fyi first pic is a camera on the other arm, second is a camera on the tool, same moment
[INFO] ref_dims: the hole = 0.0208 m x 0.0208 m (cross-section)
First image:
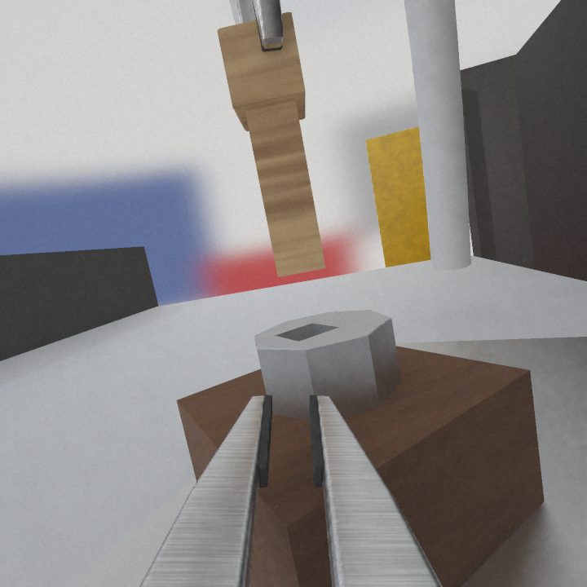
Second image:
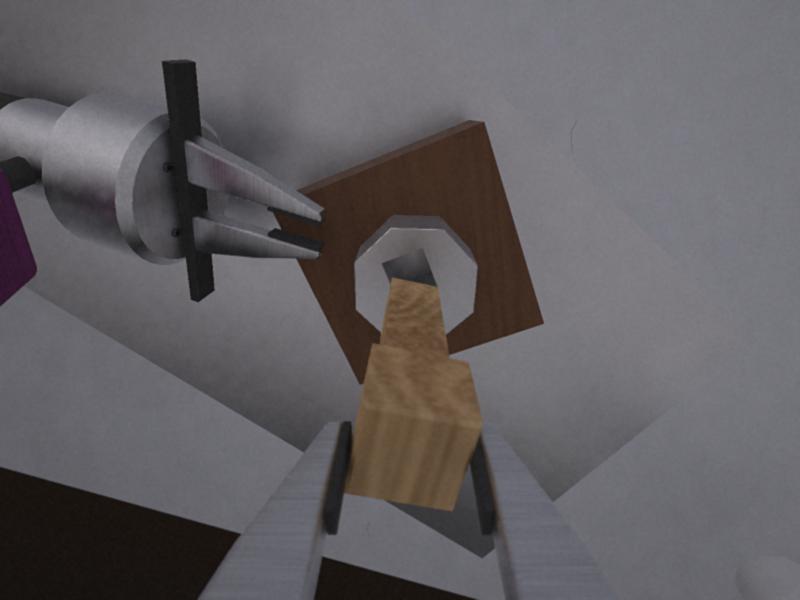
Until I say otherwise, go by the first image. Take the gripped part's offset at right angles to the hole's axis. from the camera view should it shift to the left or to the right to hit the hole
to the left
